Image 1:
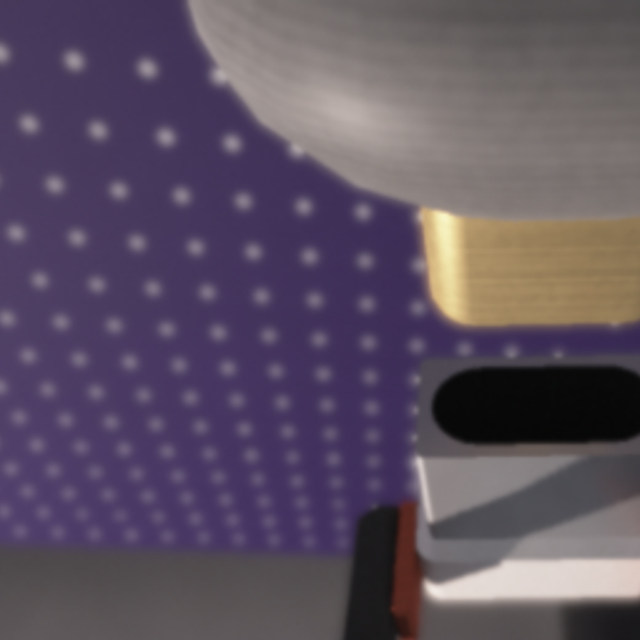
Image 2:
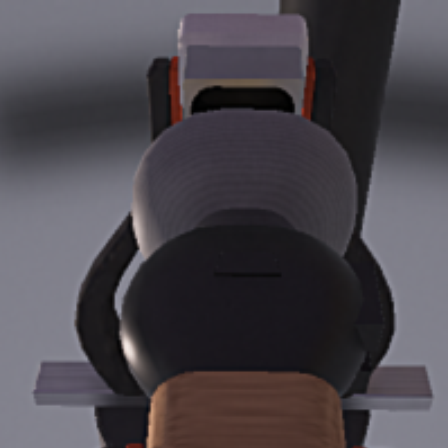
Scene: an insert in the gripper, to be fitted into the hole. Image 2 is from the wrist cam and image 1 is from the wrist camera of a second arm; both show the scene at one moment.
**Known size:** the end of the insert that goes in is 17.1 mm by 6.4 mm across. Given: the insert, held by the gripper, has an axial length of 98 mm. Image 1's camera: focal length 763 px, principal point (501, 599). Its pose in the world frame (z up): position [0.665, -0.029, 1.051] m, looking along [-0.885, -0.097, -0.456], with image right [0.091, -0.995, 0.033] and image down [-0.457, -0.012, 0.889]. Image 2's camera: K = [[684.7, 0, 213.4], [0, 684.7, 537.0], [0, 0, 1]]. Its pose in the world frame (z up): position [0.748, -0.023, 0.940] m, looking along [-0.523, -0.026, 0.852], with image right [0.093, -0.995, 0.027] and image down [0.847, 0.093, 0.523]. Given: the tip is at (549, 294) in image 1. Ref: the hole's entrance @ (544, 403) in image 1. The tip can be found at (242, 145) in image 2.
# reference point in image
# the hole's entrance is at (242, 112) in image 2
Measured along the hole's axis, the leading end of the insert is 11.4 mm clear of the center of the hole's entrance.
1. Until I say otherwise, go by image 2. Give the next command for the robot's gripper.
It's lined up and straight, so slide it straight in.
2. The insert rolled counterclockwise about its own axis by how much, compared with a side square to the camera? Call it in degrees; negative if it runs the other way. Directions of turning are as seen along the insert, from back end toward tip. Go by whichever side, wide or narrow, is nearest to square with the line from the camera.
-3
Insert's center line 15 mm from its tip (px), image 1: (558, 71)
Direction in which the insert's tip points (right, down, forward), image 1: [0.02, 0.46, 0.89]
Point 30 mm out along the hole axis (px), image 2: (243, 207)
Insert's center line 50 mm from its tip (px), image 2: (244, 341)
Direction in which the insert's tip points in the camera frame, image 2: [0.02, -0.85, 0.53]
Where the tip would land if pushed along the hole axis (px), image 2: (242, 112)
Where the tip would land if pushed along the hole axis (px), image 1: (544, 403)
